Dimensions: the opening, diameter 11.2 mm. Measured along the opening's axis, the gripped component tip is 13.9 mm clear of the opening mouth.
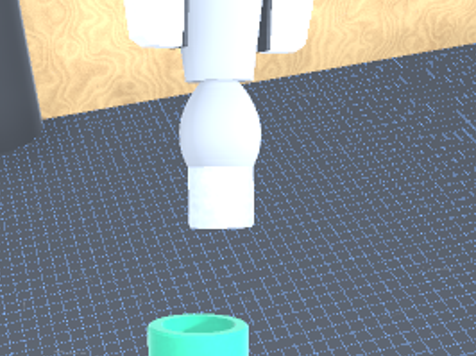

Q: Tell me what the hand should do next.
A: Tilt the gripped component's rear end 3.0° to the near side, pivoting on its leading end. Move the gripped component 3.4 mm left and 5.8 mm to the near side. Then slide it straight in.
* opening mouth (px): (198, 324)
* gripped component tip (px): (221, 226)
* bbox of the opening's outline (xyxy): [161, 315, 235, 332]
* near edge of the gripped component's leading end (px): (222, 228)
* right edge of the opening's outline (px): (235, 324)
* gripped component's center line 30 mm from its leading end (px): (218, 17)
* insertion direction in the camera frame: [0.00, 0.97, 0.25]
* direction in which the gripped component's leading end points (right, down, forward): [0.02, 0.98, 0.20]
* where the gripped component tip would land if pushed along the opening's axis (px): (220, 315)
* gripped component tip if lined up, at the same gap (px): (198, 231)
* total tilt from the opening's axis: 3.2°
